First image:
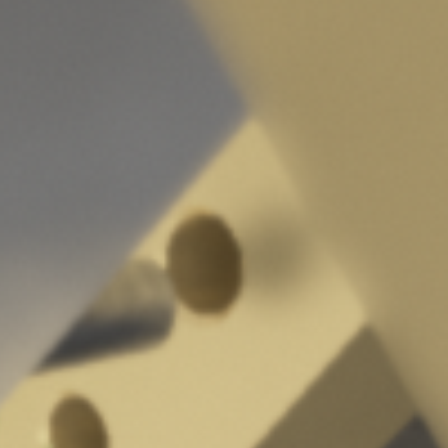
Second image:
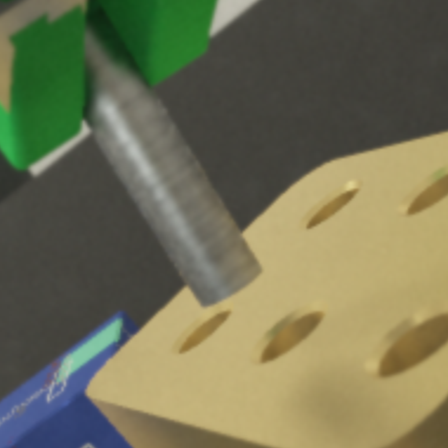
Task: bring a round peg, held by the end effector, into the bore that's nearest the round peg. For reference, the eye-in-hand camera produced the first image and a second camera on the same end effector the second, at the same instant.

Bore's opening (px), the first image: (197, 267)
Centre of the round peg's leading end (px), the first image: (145, 305)
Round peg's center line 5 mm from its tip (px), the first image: (95, 314)
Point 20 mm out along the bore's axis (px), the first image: (19, 329)
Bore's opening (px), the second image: (288, 332)
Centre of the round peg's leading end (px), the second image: (231, 287)
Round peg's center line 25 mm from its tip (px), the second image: (98, 73)
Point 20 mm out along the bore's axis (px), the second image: (166, 182)
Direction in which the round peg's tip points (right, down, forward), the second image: [0.54, 0.82, 0.17]
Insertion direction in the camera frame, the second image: [0.64, 0.74, 0.21]
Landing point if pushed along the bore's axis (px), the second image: (277, 343)
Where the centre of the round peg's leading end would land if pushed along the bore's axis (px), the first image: (209, 282)

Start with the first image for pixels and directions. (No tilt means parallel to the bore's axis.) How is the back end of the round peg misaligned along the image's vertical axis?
Tilted up

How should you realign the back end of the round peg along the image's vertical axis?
Tilt it down

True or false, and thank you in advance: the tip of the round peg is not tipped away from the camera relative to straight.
True

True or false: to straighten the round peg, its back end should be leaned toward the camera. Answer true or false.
true

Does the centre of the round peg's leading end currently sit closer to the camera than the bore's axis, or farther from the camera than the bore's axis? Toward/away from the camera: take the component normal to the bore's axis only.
Closer
